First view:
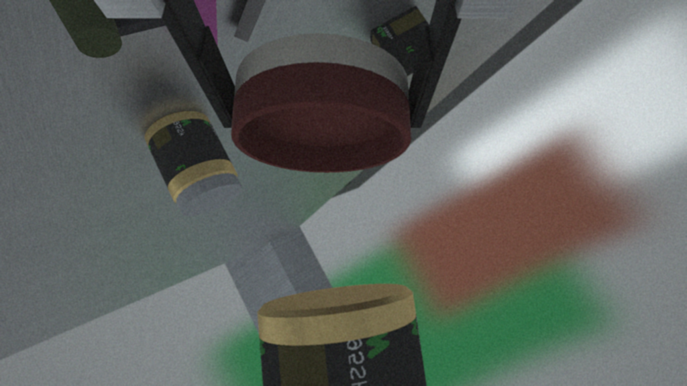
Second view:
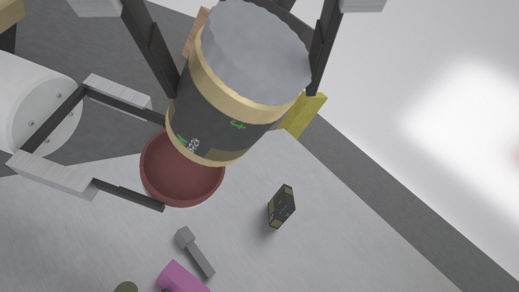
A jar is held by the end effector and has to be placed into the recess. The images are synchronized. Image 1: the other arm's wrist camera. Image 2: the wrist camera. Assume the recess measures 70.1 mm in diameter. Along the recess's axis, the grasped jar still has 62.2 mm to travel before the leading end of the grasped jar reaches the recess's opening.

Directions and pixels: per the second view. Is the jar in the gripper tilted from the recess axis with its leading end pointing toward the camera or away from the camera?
toward
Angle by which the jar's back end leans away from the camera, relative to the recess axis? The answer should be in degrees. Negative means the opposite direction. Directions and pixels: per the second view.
7
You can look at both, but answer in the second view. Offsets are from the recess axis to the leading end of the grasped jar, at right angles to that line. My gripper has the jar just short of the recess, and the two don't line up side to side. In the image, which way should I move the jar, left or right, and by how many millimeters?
Left, 7.0 mm
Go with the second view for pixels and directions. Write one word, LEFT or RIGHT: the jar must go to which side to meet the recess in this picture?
LEFT
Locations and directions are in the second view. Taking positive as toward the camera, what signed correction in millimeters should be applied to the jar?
+5.3 mm
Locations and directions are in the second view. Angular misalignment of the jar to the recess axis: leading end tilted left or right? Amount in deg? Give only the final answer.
left, 6 degrees
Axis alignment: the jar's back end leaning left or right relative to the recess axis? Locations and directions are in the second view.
right
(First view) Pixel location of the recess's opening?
(322, 146)
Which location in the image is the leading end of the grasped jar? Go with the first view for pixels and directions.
(335, 295)
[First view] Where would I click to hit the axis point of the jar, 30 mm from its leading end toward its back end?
(343, 373)
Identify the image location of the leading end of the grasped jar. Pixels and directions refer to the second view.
(209, 128)
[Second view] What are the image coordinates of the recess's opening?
(185, 162)
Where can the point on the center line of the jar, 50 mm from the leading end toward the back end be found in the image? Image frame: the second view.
(238, 85)
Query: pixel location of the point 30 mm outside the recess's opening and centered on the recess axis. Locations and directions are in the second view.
(190, 149)
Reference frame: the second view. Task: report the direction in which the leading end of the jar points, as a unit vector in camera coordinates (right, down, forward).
[-0.48, 0.47, 0.74]
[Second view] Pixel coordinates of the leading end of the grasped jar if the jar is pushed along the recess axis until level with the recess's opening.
(194, 160)
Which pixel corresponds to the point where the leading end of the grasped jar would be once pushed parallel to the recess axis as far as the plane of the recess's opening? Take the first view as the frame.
(335, 152)
